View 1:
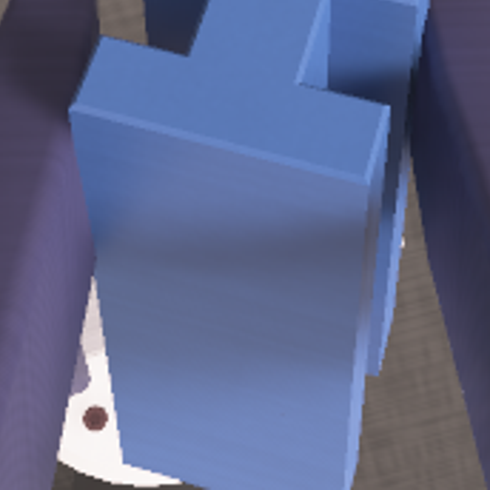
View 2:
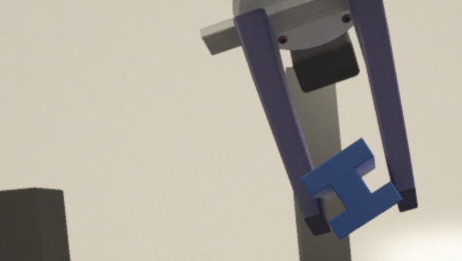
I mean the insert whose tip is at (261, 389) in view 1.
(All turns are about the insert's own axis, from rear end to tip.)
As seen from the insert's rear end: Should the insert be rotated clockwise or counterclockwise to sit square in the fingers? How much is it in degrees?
counterclockwise, 17 degrees
